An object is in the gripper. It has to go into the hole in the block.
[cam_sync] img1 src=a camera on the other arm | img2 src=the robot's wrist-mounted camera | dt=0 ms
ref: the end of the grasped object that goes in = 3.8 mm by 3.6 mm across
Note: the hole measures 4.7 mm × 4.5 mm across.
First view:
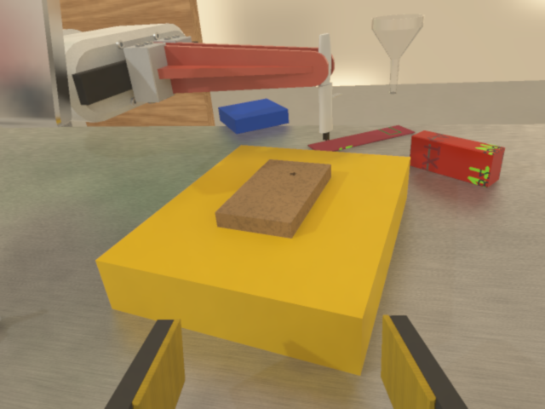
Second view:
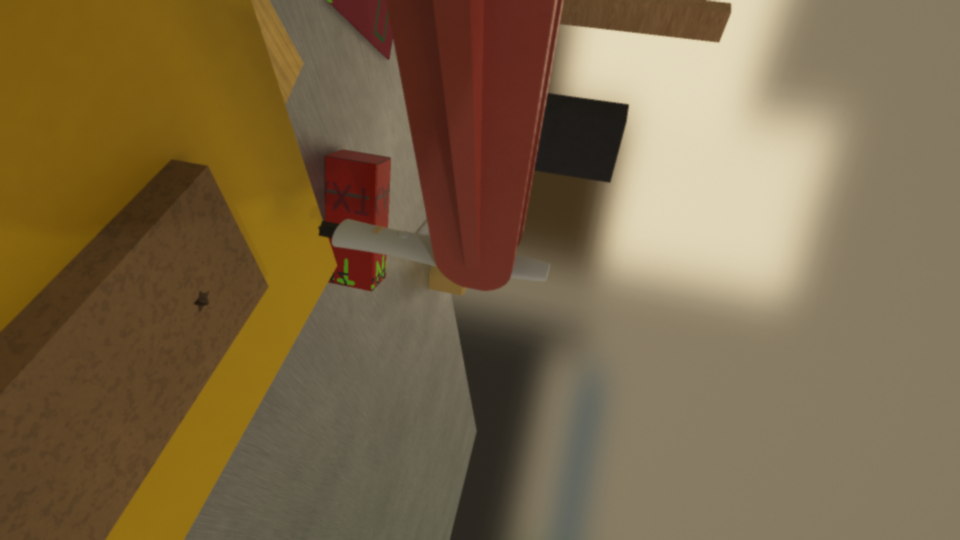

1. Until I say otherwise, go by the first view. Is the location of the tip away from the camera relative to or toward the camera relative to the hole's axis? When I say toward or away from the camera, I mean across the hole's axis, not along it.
Away
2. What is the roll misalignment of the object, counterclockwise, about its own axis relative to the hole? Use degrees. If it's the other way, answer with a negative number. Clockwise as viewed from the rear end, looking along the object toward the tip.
-21
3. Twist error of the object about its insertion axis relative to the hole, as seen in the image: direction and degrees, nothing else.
clockwise 21°
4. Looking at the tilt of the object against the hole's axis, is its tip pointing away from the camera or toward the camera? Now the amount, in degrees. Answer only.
0 degrees
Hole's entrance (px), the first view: (293, 173)
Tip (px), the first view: (326, 139)
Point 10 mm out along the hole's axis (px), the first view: (292, 155)
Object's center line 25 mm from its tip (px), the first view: (325, 94)
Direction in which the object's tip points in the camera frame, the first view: [0.08, 0.88, 0.47]
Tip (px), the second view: (321, 228)
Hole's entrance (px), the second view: (202, 300)
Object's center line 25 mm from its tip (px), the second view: (420, 247)
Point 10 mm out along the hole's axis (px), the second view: (249, 310)
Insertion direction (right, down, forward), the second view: [-0.97, -0.19, 0.16]
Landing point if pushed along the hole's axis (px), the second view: (290, 222)
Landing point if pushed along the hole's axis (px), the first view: (326, 153)
